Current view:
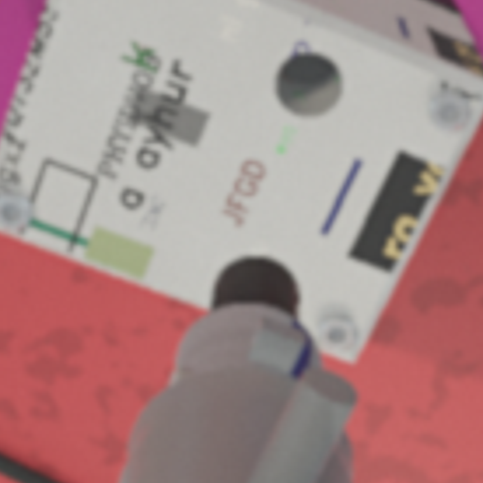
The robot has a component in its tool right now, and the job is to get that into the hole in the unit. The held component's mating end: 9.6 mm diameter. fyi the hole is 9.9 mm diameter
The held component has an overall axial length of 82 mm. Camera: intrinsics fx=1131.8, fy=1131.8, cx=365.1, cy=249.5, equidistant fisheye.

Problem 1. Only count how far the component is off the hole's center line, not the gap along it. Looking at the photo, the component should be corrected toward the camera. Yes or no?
Yes
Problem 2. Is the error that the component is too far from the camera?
Yes
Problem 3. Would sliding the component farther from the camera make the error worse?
Yes
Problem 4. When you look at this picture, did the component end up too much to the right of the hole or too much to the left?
left
